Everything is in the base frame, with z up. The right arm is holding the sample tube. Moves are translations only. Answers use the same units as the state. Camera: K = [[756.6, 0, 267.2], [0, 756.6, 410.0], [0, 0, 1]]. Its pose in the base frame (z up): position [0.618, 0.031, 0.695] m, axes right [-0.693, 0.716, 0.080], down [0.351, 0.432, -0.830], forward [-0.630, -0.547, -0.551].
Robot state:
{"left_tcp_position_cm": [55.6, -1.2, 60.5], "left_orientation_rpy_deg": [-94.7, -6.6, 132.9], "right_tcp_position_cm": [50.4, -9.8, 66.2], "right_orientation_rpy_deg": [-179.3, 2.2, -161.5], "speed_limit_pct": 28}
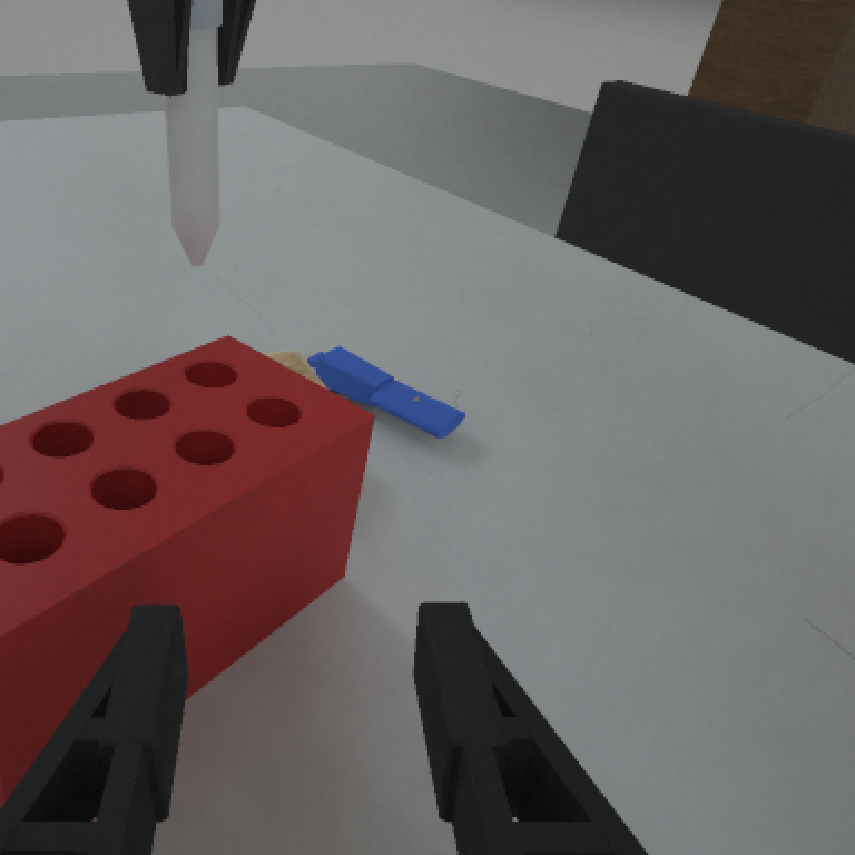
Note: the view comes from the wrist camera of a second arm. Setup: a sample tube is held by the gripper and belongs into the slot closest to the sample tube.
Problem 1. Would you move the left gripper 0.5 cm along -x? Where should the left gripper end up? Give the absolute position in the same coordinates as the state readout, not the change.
[55.1, -1.2, 60.5]
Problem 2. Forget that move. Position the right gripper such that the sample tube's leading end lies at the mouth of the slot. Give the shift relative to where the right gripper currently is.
[-0.2, 0.5, -3.0]
